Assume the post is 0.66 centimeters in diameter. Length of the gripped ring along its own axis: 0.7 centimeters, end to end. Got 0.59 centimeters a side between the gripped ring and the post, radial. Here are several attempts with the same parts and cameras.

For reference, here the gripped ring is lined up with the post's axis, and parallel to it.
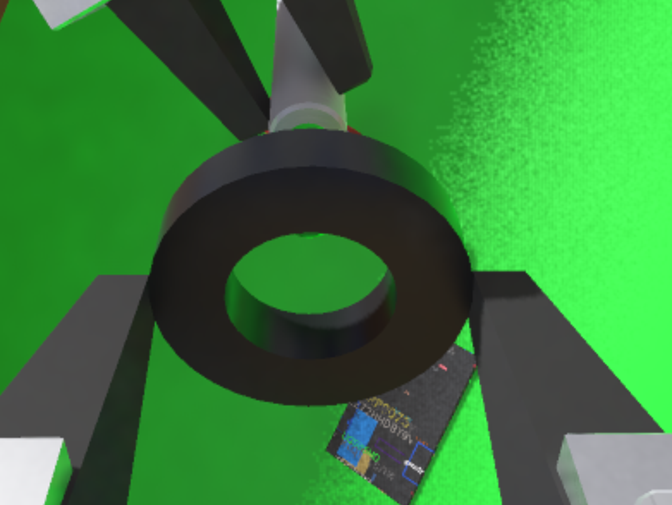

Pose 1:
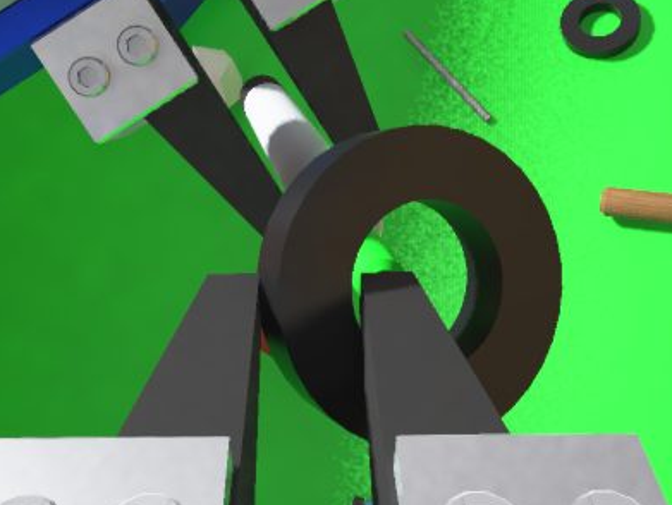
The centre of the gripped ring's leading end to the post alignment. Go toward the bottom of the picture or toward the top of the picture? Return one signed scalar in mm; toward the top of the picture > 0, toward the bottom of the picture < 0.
-4.0

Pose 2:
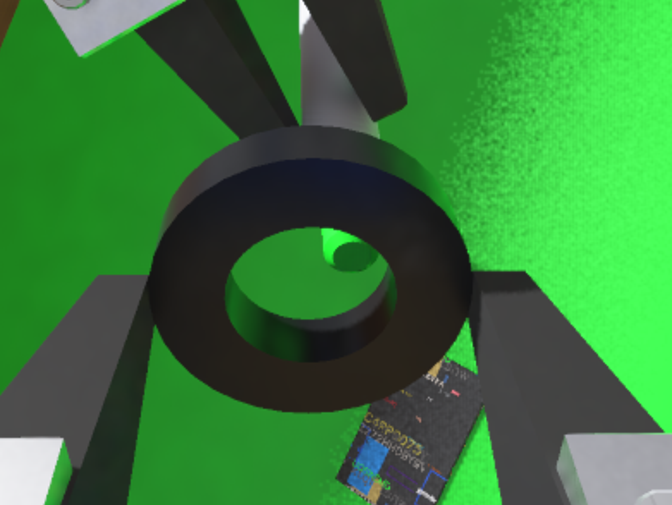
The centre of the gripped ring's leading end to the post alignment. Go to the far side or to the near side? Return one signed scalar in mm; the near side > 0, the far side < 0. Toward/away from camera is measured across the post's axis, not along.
-1.0

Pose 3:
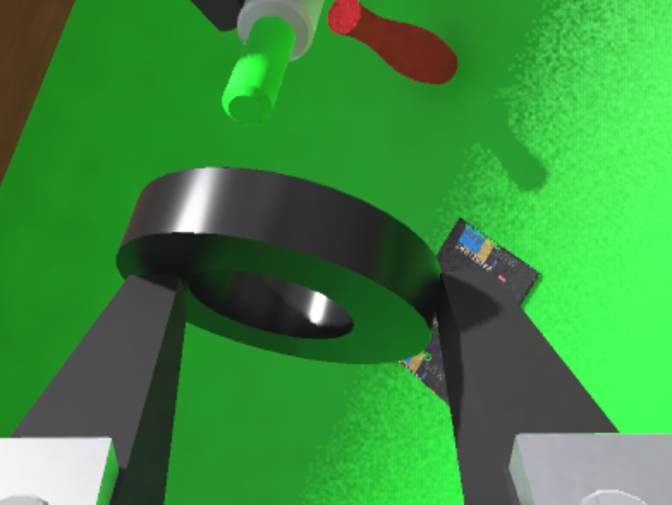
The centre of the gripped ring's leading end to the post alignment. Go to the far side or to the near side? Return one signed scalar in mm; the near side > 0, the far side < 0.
2.4

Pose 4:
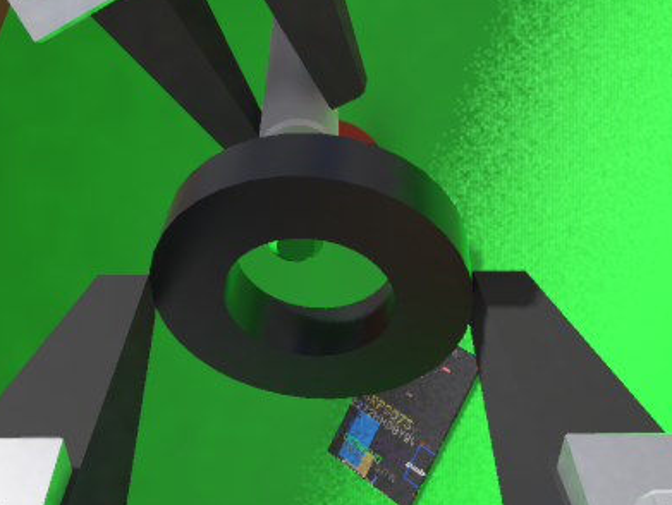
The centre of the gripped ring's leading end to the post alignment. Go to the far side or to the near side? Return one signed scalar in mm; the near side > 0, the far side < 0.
-0.9

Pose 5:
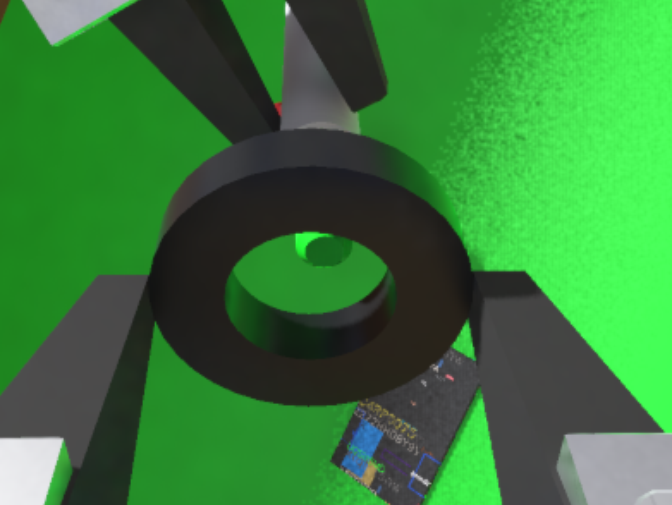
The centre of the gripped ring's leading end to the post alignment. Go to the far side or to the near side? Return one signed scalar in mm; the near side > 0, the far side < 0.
0.4

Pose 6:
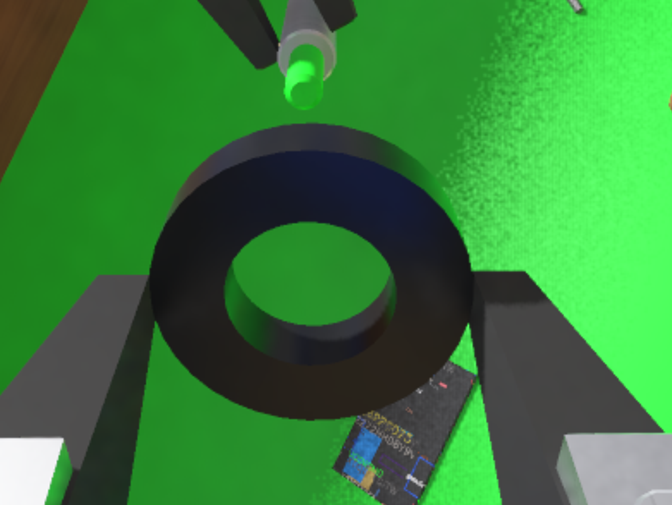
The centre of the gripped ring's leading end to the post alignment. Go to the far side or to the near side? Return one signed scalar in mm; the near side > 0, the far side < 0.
2.4

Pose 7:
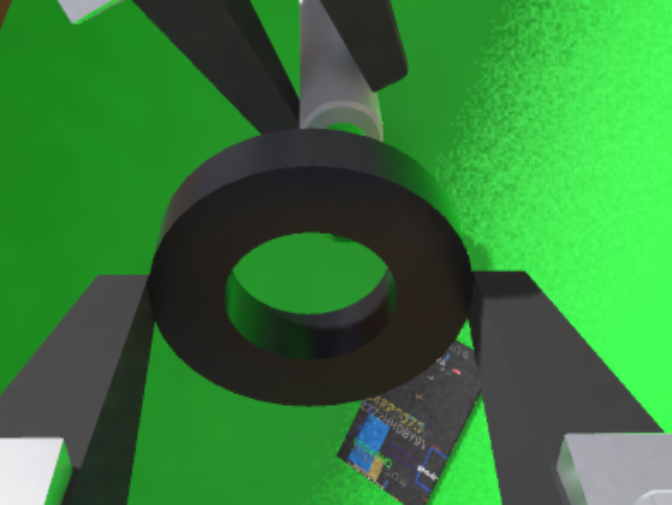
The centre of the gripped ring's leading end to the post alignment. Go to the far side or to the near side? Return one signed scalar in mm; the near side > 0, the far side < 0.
2.7
